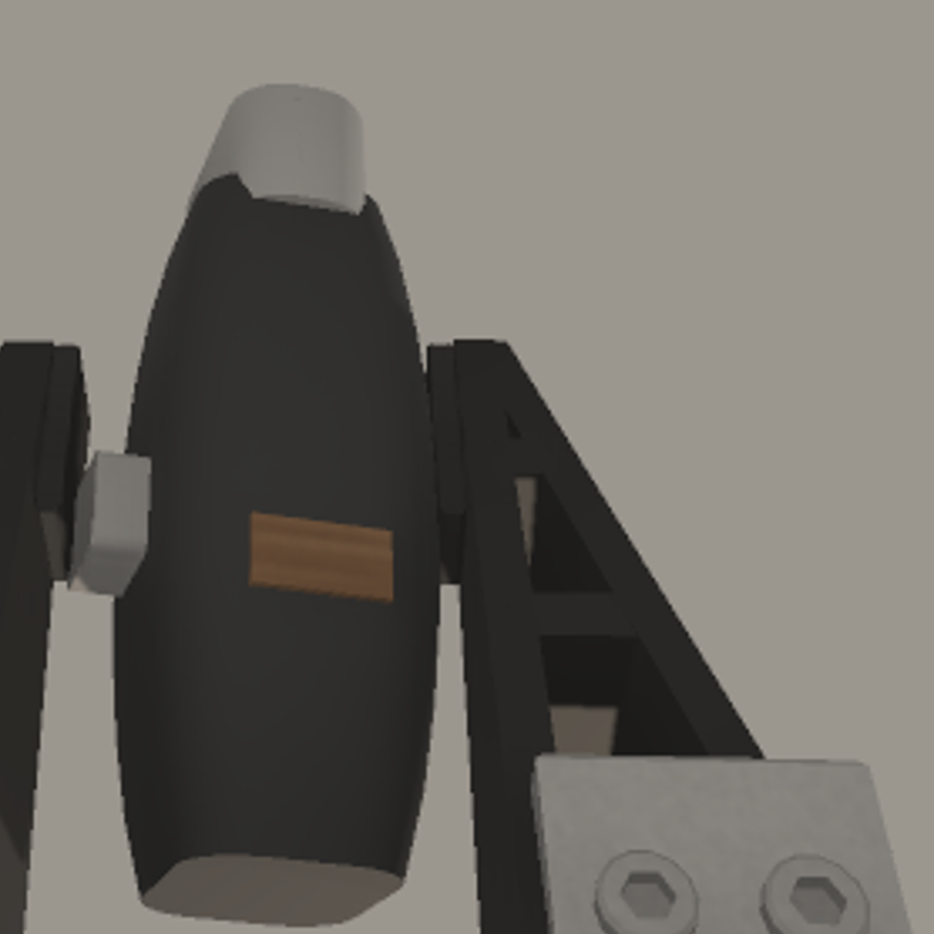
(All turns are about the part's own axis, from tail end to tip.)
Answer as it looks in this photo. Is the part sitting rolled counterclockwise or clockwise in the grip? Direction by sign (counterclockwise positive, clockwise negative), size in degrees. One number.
-17
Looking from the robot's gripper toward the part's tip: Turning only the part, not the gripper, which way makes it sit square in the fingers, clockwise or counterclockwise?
Counterclockwise
